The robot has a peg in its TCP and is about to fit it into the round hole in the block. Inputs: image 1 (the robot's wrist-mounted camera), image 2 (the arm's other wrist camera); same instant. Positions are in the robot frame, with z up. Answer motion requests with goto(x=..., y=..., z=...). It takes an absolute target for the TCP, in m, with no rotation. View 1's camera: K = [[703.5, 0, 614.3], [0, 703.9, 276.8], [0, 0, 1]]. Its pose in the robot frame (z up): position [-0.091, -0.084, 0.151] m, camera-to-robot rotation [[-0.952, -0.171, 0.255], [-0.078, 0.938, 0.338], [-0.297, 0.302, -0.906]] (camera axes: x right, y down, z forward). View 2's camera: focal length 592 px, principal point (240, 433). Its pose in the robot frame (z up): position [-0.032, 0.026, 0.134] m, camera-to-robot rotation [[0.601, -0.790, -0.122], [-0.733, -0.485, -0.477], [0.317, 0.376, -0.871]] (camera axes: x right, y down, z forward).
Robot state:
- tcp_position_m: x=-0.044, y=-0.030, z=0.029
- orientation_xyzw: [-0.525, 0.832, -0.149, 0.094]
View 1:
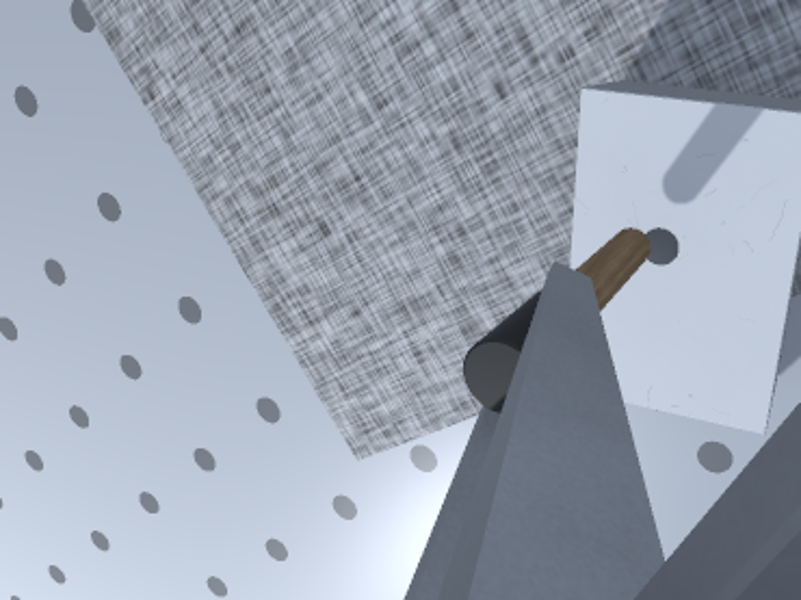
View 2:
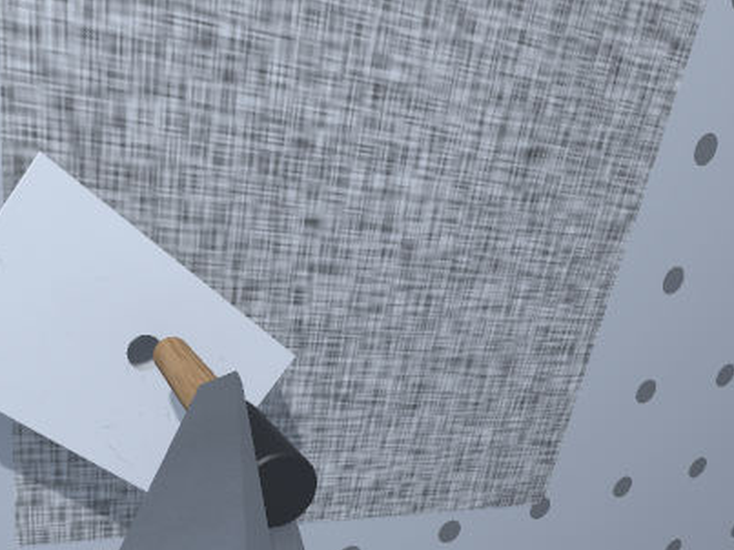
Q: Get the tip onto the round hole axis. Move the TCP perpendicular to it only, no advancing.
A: goto(x=-0.049, y=-0.027, z=0.029)
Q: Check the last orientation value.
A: [-0.525, 0.832, -0.149, 0.094]
